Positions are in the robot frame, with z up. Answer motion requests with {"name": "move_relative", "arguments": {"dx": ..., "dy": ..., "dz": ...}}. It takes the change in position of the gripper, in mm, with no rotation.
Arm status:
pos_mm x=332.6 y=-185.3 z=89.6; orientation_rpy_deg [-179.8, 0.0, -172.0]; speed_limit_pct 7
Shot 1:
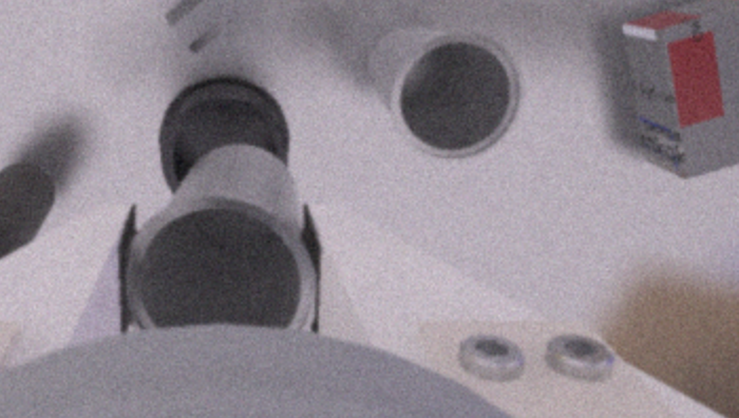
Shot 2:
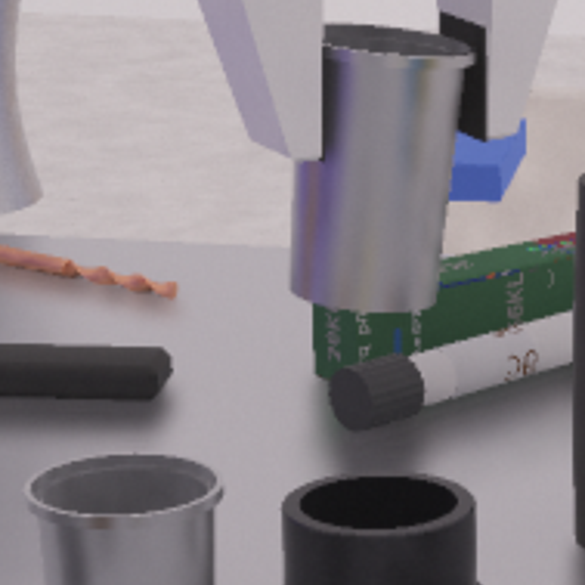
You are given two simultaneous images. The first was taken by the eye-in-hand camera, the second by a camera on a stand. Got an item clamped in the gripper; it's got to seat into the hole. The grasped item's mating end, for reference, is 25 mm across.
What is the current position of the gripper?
x=332.6 y=-185.3 z=89.6
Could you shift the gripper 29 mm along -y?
{"name": "move_relative", "arguments": {"dx": 0.0, "dy": -29.0, "dz": 0.0}}
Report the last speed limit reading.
7%
